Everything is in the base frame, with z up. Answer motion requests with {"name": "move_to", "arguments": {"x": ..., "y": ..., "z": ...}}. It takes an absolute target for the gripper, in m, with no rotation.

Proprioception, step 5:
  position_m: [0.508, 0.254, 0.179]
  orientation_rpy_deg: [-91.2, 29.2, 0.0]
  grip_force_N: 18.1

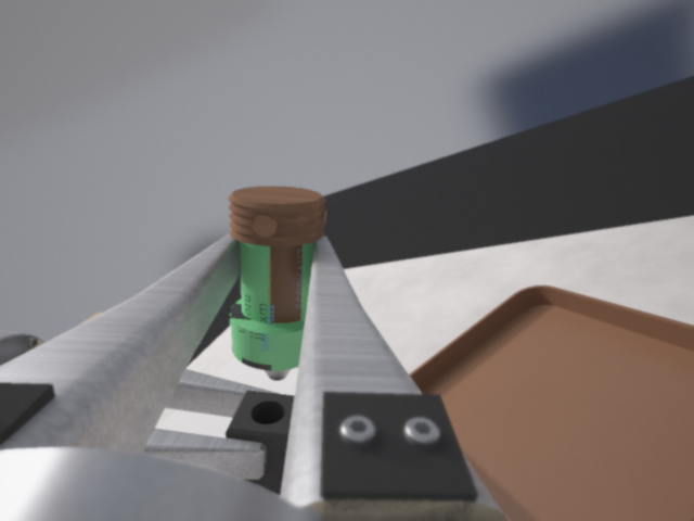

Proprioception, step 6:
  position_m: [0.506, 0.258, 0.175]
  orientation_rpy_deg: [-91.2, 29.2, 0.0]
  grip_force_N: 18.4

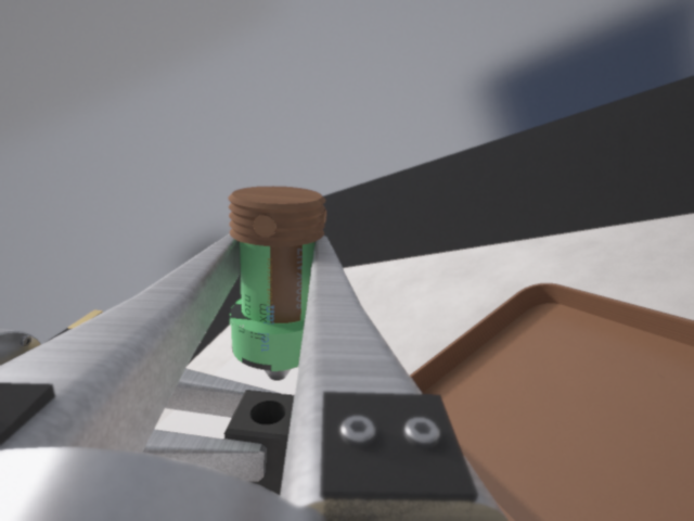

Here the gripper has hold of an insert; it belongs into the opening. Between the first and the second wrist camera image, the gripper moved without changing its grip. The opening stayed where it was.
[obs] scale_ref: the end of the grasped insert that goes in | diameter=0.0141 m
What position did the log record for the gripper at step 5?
[0.508, 0.254, 0.179]
